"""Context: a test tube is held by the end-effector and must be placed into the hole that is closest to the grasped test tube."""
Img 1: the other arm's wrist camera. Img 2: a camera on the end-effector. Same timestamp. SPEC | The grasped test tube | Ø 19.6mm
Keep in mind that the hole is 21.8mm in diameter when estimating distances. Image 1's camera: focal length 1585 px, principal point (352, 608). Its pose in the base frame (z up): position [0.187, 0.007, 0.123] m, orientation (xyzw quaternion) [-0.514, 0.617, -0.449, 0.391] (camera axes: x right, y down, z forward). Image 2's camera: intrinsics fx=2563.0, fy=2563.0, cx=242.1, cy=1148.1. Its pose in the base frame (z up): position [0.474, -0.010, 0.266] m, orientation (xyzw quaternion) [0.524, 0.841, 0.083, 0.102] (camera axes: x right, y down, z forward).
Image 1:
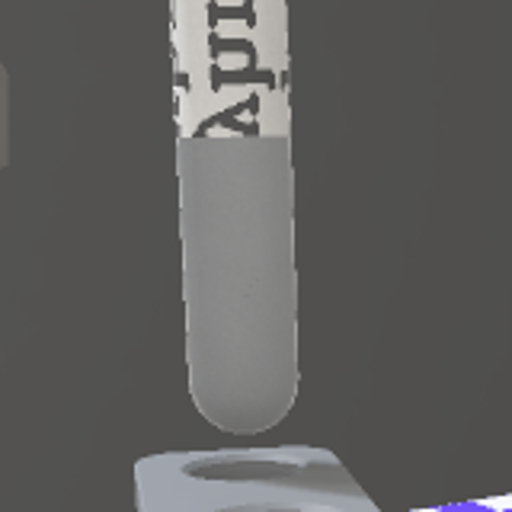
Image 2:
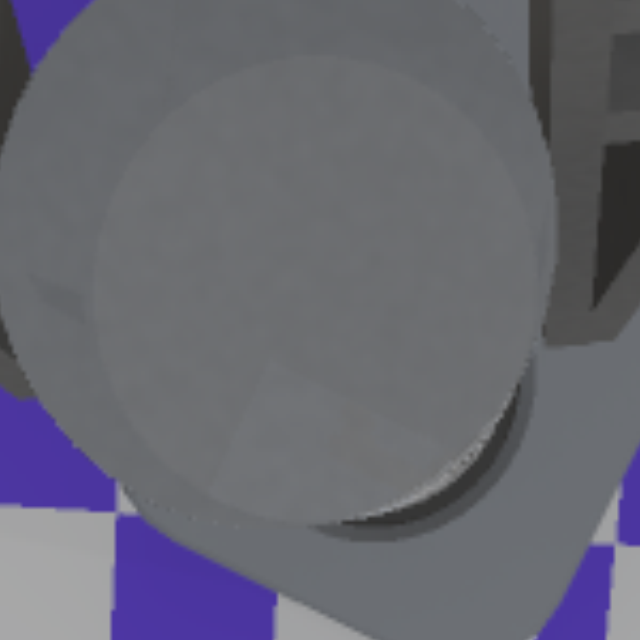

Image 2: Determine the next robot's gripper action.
It's lined up and straight, so guide it straight in.
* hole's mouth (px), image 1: (247, 466)
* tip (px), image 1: (246, 432)
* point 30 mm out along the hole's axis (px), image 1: (240, 299)
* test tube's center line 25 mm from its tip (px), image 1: (240, 291)
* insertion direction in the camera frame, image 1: [0.02, 0.96, 0.29]
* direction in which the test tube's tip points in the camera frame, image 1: [0.02, 0.96, 0.29]
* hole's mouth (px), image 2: (375, 378)
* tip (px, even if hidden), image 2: (372, 374)
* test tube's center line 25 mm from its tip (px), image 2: (358, 356)
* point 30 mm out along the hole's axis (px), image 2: (359, 358)
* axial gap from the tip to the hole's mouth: 6 mm
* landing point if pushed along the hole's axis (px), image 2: (375, 377)
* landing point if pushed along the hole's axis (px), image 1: (247, 466)
